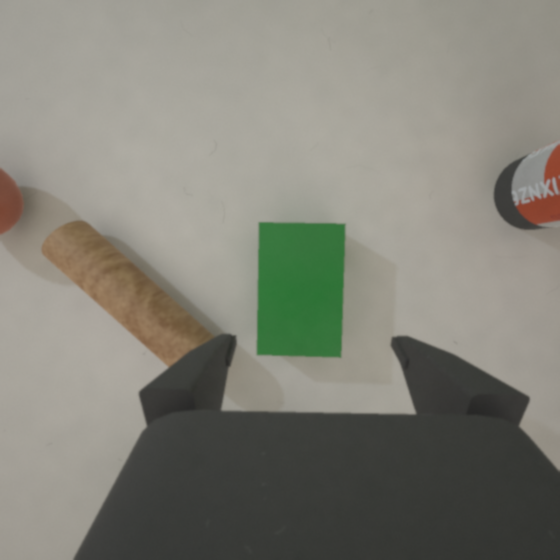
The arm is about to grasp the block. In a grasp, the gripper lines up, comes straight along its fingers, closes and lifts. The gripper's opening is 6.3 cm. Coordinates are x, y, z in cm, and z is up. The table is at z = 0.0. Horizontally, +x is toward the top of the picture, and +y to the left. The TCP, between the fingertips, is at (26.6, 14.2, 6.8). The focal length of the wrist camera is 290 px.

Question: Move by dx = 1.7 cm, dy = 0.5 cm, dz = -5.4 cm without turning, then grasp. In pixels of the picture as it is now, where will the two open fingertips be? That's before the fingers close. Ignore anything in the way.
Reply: (245, 288) and (351, 288)

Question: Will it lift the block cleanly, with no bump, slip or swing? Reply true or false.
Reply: true

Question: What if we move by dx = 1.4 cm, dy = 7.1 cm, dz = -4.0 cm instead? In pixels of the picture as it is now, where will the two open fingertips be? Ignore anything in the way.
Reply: (122, 294) and (234, 295)

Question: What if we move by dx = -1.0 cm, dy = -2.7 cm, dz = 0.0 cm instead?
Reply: (302, 364) and (457, 366)

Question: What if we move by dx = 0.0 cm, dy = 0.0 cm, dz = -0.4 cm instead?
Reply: (238, 336) and (387, 338)

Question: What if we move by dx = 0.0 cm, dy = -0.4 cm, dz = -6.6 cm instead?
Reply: (261, 312) and (360, 313)

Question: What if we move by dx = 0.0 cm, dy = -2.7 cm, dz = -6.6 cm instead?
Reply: (298, 313) and (397, 313)

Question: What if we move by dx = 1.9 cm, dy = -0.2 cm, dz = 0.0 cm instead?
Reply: (241, 293) and (396, 294)
